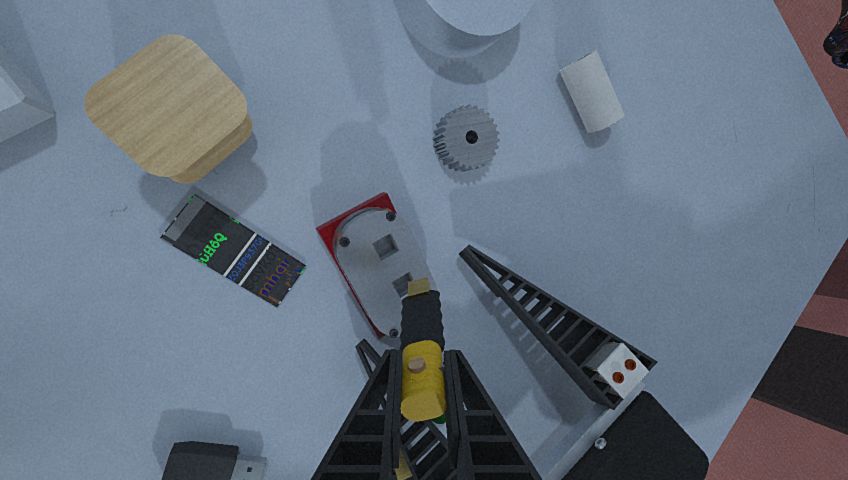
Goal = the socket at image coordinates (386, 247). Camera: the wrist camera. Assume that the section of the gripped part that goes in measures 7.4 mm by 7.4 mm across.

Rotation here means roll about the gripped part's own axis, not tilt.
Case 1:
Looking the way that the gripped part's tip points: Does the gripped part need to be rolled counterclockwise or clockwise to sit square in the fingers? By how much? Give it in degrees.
Clockwise, 17 deg

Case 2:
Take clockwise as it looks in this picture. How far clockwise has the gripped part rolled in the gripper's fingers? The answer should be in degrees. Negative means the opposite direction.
-17

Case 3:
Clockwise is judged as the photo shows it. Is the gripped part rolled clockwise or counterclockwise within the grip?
Counterclockwise

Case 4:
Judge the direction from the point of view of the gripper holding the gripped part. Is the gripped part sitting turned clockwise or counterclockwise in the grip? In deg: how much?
Counterclockwise, 17 deg
